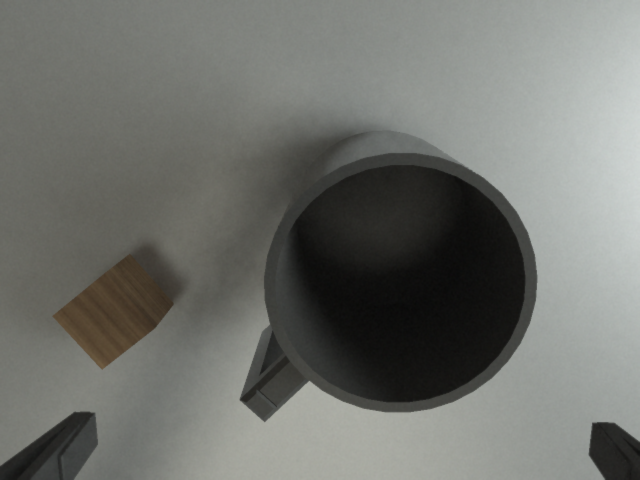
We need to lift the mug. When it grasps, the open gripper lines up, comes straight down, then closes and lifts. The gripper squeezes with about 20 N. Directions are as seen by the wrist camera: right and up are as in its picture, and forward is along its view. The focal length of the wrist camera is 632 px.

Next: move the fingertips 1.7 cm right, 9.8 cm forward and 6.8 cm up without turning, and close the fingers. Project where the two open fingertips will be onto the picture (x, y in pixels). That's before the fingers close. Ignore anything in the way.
[242, 154] and [518, 156]

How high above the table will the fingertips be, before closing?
5.5 cm

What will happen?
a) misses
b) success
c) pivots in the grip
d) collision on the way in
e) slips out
e

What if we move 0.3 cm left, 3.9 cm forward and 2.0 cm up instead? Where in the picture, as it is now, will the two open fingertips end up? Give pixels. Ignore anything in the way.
[138, 307] and [514, 312]

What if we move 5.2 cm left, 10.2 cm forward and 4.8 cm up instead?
[53, 211] and [321, 214]

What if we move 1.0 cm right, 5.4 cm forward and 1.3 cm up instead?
[200, 327] and [544, 332]

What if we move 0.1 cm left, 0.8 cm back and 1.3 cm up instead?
[74, 371] and [600, 381]

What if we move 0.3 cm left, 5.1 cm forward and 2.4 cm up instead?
[150, 289] and [498, 293]

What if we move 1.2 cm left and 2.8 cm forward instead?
[88, 393] and [488, 401]
